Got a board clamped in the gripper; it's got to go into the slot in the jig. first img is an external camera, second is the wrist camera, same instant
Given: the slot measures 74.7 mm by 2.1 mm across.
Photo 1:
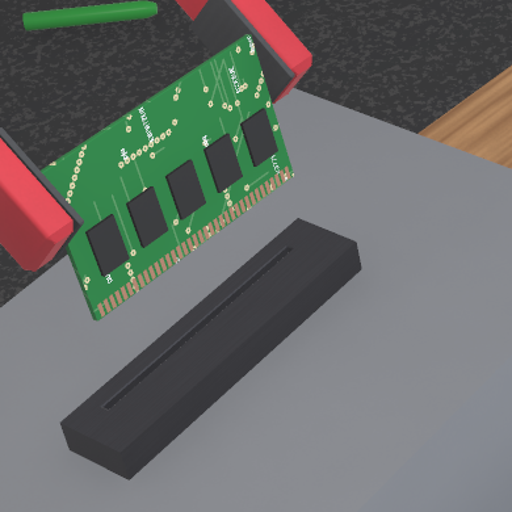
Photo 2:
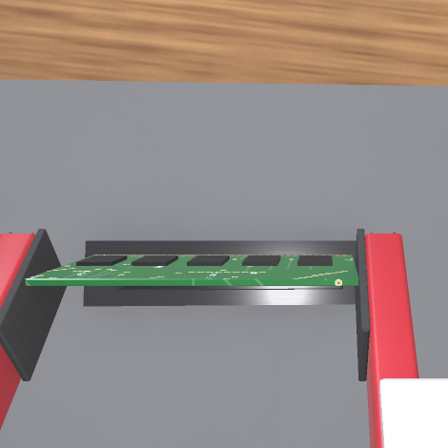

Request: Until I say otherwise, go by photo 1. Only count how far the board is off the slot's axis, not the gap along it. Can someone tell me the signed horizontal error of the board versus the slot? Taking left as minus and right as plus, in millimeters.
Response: +4.7 mm

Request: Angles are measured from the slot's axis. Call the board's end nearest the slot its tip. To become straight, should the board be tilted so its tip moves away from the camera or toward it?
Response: It should be tilted so its tip moves away from the camera.

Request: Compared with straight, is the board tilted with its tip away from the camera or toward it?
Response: It's tilted with its tip toward the camera.

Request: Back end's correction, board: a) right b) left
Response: a

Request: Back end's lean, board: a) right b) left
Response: b

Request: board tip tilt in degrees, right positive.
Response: 4

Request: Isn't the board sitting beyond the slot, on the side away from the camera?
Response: No

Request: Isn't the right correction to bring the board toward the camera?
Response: No

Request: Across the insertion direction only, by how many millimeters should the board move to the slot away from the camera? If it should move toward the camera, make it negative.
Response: +6.4 mm
